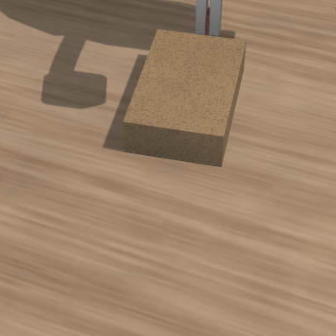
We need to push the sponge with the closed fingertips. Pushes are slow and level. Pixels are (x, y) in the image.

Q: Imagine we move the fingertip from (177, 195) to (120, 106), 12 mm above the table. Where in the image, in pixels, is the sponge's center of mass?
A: (187, 94)

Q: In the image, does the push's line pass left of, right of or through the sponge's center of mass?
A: Left of it

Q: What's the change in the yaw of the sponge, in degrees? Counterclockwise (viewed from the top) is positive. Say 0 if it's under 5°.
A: -29
